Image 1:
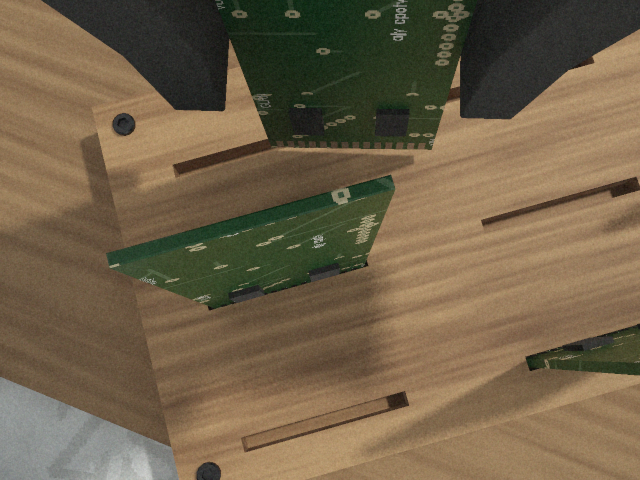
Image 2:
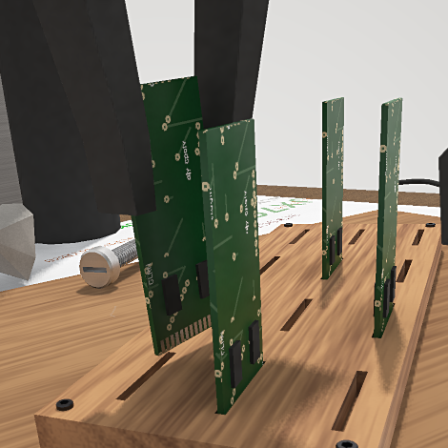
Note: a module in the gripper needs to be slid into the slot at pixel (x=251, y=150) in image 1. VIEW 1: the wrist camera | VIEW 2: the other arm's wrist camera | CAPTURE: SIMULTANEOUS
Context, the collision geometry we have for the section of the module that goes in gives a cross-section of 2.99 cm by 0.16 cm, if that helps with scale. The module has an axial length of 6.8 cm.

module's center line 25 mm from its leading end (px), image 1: (348, 91)

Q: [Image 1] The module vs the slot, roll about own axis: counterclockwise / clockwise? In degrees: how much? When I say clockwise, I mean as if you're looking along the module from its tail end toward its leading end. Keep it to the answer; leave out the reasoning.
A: 18° clockwise

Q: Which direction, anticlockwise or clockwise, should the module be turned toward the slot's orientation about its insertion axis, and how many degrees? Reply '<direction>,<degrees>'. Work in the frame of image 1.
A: anticlockwise,18

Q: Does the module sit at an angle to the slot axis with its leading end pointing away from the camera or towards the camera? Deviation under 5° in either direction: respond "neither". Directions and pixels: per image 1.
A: neither
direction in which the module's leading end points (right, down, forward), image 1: [0.06, 0.20, 0.98]
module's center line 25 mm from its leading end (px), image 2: (180, 251)
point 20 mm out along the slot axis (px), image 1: (238, 116)
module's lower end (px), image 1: (350, 144)
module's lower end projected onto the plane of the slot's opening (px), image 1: (350, 151)
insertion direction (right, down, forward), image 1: [0.02, 0.17, 0.99]
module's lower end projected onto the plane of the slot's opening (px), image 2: (193, 350)

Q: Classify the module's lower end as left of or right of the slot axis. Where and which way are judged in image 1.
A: right

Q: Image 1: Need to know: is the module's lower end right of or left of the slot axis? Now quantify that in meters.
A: 0.0190 m right
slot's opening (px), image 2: (148, 374)

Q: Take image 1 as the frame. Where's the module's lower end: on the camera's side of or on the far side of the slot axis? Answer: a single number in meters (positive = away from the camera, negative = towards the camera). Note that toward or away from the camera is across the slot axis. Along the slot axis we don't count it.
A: -0.0030

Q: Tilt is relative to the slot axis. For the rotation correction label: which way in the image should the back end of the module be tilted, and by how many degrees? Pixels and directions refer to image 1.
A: Right, 2°

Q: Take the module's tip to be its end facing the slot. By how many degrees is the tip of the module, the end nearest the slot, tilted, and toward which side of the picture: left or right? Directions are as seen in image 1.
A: 2° to the right
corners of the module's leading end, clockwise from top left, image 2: (154, 355), (222, 317), (226, 318), (159, 356)
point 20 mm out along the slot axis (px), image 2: (140, 303)
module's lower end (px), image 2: (192, 336)

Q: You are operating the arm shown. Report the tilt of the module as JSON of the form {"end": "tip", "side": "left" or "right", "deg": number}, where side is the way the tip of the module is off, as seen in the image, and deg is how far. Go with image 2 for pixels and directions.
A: {"end": "tip", "side": "right", "deg": 3}

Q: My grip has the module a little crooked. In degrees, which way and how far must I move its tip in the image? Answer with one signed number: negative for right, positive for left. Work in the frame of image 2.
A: 3°
